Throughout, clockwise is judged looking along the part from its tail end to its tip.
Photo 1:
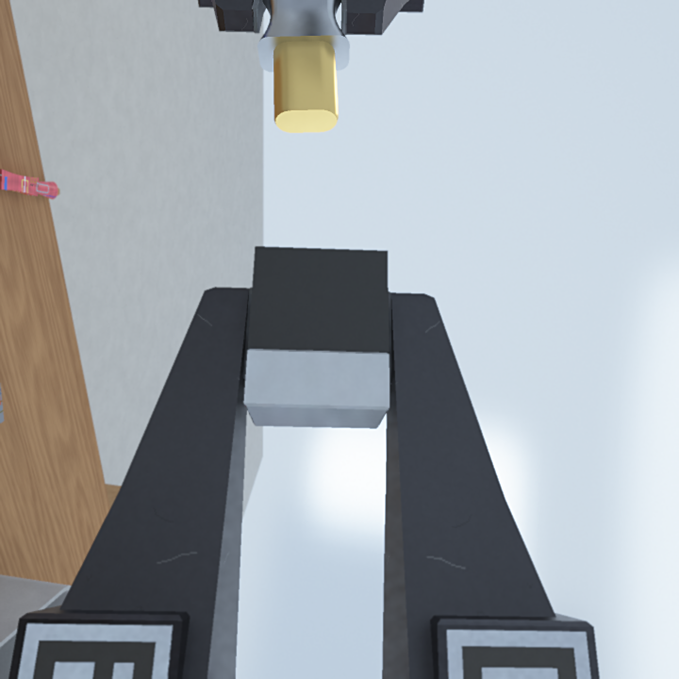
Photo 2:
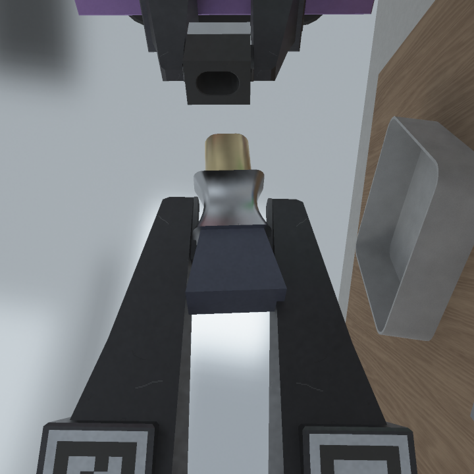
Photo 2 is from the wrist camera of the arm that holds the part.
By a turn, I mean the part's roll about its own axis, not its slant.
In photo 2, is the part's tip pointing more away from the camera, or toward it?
away
